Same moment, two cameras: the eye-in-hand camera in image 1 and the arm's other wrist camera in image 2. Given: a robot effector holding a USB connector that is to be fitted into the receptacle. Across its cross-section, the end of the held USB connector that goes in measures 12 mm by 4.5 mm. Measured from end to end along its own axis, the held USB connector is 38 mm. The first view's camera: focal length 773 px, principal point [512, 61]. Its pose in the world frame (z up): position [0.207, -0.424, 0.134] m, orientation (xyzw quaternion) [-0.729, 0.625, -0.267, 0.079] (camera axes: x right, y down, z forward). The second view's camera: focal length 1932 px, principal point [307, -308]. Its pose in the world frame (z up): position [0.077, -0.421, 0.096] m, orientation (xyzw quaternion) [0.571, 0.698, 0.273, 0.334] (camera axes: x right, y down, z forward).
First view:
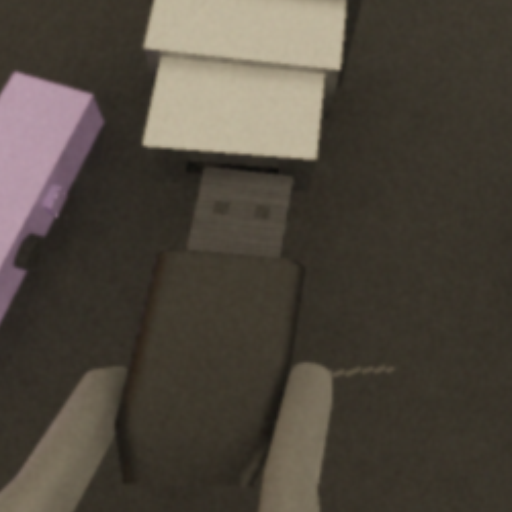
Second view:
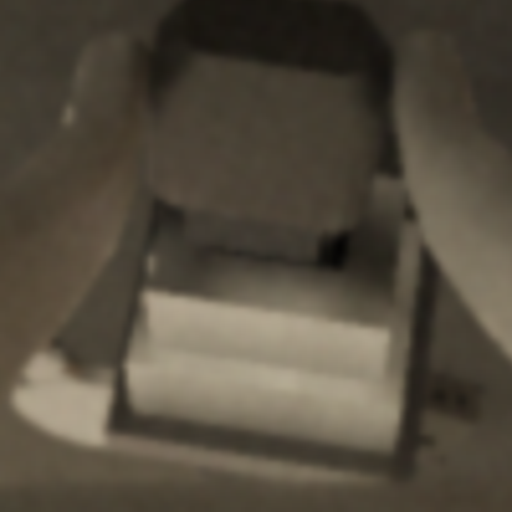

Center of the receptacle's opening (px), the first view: [232, 170]
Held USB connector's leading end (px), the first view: [250, 175]
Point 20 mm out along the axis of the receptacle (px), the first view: [210, 318]
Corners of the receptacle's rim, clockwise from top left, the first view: [184, 160], [279, 167], [277, 179], [186, 172]
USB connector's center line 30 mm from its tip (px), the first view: [204, 408]
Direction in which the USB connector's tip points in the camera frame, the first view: [0.02, -0.87, 0.48]
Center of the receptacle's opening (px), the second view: [280, 235]
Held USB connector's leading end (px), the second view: [253, 230]
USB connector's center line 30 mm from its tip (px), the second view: [272, 78]
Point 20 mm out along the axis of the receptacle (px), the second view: [283, 134]
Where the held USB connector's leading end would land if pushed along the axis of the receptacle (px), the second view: [253, 234]
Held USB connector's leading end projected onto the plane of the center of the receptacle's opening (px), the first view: [250, 170]
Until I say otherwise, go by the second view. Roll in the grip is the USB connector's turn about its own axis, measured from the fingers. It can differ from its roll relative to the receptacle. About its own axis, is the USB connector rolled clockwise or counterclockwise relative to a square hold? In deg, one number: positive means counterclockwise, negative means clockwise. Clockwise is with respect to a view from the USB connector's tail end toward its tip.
-9
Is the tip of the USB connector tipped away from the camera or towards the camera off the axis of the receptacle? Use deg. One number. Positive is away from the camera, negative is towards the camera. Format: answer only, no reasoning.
+1
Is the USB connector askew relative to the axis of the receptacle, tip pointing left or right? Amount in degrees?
Left, 3°
